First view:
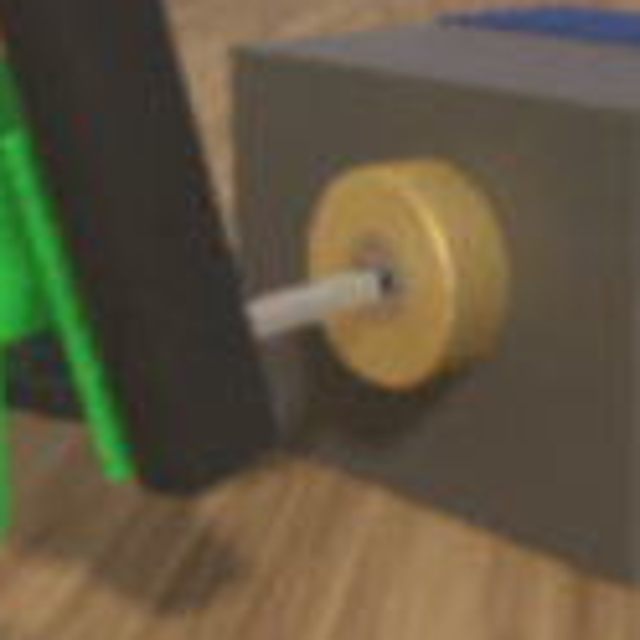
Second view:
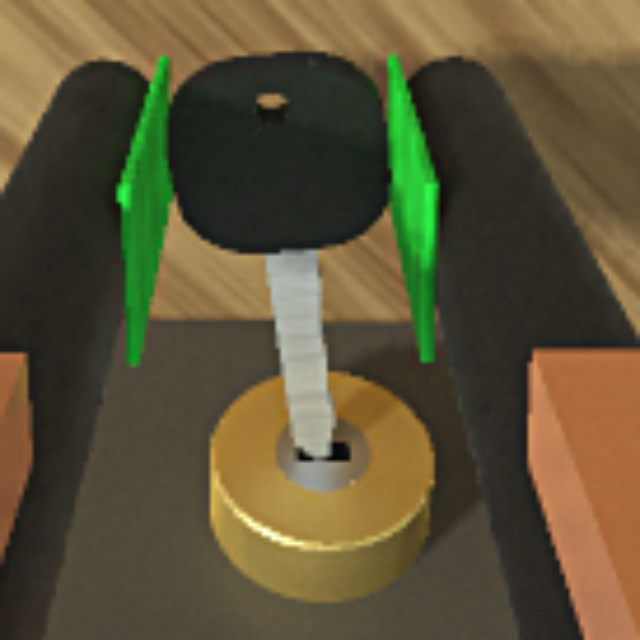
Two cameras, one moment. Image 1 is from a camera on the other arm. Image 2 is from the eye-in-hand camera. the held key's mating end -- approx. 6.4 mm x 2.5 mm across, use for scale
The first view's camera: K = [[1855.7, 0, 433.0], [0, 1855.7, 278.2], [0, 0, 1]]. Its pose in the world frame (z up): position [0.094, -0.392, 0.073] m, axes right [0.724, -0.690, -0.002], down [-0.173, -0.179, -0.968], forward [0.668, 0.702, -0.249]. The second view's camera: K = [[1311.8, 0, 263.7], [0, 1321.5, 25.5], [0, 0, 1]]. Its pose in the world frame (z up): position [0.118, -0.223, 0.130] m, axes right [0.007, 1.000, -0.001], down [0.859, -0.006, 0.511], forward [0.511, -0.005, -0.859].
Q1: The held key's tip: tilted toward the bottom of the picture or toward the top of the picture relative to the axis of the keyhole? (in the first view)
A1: up

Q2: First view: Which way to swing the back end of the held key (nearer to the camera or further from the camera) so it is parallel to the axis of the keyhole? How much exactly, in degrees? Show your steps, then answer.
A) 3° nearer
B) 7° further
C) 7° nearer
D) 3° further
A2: If it were straight, the held key would be seen about 51° from end-on
It's seen about 44° from end-on
Its back end leans 51 - 44 = 7° nearer to the camera, so its tip points further from the camera
So: B

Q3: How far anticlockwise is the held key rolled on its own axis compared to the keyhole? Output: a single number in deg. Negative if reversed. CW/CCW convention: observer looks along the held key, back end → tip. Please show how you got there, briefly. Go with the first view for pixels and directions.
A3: Across its tip, its midline runs from [374, 270] to [374, 289]
Matched to the keyhole, that would run from [374, 270] to [374, 289]
So it's rolled about 0°
So: 0
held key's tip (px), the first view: [374, 280]
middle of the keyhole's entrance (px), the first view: [375, 279]
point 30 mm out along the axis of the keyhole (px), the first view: [185, 321]
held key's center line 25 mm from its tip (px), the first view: [237, 323]
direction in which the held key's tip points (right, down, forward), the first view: [0.64, -0.21, 0.74]
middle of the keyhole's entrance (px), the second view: [322, 451]
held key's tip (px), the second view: [321, 450]
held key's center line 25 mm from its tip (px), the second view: [300, 300]
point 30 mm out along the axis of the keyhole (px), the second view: [333, 272]
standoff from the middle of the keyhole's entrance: 0.3 mm
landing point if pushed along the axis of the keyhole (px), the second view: [321, 451]
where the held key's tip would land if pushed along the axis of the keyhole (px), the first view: [376, 279]
